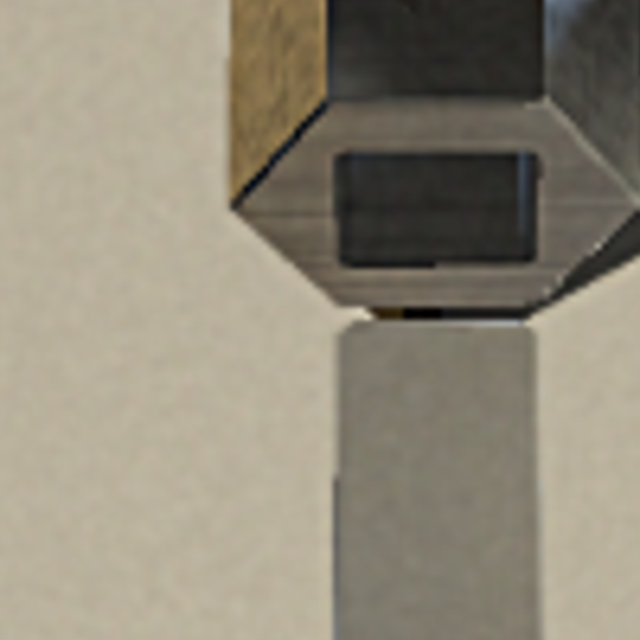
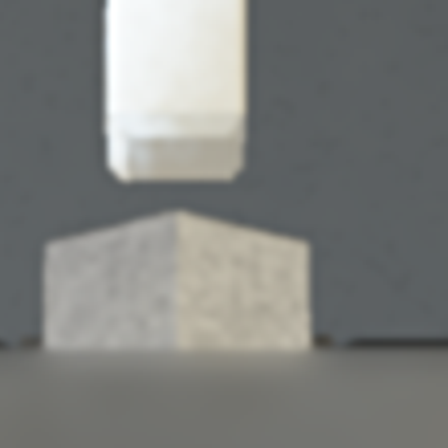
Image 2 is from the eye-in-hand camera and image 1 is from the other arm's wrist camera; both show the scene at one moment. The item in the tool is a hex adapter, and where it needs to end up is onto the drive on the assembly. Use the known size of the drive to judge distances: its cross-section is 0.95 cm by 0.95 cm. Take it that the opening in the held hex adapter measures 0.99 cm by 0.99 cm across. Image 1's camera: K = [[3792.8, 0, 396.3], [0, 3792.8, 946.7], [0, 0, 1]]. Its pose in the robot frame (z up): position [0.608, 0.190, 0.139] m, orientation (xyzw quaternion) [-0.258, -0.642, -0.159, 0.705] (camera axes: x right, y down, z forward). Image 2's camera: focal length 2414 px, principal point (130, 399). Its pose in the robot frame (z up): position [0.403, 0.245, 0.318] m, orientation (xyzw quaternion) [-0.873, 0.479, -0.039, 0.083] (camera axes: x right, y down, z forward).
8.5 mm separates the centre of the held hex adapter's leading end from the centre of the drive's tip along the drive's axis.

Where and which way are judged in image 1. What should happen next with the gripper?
It's lined up and straight, so slide it straight on.

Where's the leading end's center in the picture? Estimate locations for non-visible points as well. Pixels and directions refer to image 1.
(436, 210)

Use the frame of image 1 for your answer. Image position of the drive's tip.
(437, 360)

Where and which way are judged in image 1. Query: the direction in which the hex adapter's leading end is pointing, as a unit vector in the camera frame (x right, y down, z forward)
[0.00, 0.92, -0.39]

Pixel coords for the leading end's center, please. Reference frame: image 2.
(176, 269)

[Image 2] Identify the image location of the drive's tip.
(176, 158)

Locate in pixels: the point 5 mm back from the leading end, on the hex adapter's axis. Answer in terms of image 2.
(176, 336)

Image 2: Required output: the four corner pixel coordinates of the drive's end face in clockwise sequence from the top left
(119, 133), (233, 133), (230, 181), (121, 181)

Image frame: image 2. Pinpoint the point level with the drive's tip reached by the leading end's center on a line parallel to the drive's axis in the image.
(176, 158)

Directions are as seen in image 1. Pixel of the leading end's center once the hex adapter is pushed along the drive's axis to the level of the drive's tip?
(437, 360)
